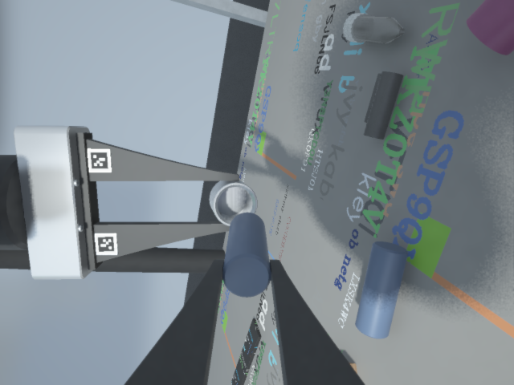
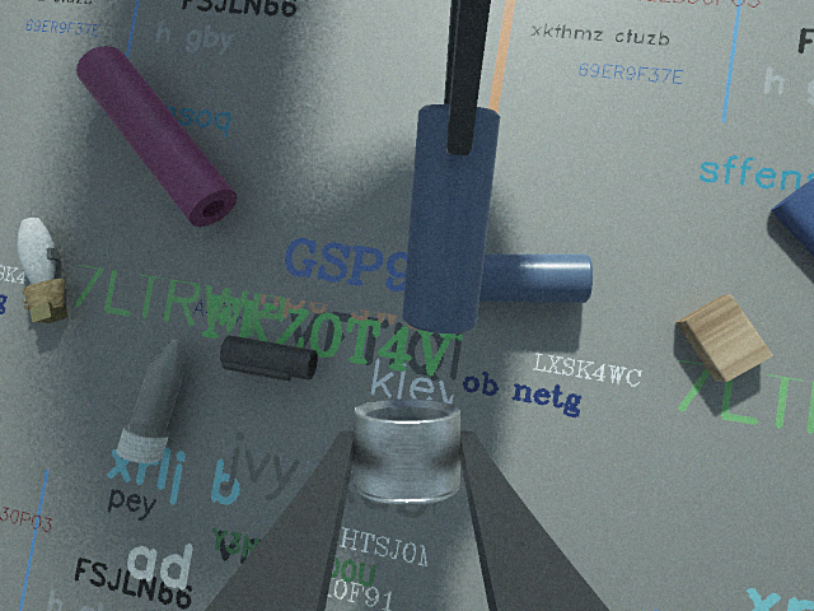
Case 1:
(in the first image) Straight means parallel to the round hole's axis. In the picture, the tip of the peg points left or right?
right

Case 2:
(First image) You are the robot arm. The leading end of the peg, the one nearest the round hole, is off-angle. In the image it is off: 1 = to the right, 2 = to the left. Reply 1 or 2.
1

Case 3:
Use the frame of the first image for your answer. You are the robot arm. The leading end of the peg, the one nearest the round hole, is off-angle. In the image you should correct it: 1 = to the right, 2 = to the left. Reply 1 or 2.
2

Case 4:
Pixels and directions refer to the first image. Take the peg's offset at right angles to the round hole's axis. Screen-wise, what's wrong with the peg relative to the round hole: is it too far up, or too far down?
It's too far down on the screen.

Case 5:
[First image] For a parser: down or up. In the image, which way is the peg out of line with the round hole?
down

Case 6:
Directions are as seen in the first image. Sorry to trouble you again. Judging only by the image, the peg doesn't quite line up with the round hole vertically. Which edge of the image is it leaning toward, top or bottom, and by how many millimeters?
Bottom, 10.4 mm

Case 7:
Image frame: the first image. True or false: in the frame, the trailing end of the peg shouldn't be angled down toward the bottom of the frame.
True

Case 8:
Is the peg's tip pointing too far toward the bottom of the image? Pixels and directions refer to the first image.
No

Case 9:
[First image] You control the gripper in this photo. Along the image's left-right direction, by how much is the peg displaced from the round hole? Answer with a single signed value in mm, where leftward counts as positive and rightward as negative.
-2.6 mm
